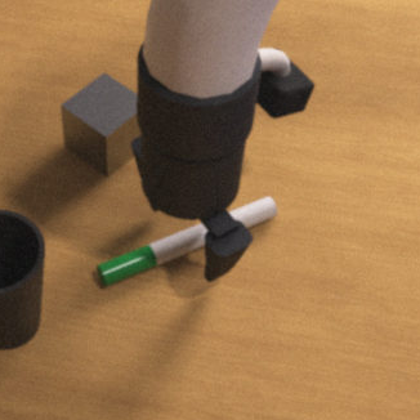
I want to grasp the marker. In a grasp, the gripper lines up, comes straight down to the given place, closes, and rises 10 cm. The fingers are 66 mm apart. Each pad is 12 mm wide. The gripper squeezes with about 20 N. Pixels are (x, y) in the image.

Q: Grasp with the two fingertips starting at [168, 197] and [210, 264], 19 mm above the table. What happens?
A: The fingers miss it, and close on air.
